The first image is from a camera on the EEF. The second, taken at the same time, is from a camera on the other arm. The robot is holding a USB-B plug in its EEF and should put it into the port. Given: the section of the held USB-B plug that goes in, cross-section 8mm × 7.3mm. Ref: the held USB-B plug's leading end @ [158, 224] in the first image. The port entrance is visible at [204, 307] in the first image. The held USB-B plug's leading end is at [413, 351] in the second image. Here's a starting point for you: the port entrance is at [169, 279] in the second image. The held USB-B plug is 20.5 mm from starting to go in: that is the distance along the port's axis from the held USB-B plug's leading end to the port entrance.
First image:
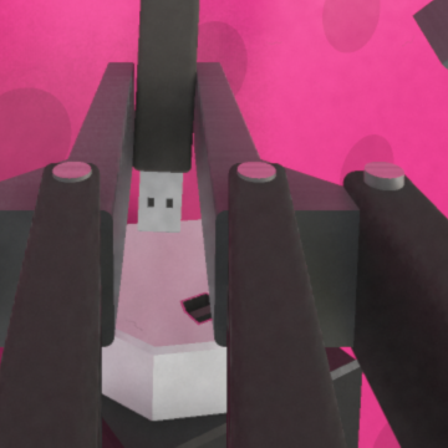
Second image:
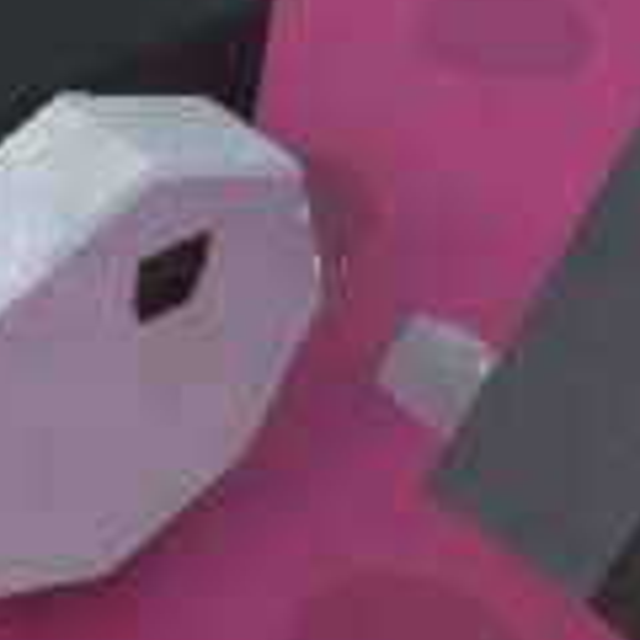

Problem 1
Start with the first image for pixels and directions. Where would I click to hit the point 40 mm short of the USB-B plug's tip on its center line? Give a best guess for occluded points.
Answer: [168, 18]
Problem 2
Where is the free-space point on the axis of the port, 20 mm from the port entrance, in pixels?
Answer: [207, 213]
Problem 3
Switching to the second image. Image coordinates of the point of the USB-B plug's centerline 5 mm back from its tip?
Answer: [451, 384]
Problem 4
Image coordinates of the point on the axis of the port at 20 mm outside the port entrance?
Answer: [318, 396]
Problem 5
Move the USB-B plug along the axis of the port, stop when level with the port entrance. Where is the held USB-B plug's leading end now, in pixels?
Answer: [259, 237]
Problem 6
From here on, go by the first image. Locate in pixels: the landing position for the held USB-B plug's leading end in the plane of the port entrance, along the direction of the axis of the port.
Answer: [156, 324]
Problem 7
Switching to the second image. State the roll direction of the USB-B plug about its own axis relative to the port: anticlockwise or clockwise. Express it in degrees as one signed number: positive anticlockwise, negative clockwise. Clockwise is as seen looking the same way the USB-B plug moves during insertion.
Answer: -32
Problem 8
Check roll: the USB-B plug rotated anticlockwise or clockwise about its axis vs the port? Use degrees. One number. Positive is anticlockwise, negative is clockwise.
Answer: -32
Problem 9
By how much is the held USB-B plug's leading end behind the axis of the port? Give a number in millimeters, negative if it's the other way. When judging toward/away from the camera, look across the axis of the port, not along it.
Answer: +8
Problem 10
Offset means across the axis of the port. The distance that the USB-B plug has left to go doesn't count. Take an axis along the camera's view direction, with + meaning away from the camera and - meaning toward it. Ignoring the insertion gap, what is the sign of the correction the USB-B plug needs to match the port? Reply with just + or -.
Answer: -
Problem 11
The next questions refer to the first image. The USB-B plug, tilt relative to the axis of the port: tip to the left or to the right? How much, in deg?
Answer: left, 1°
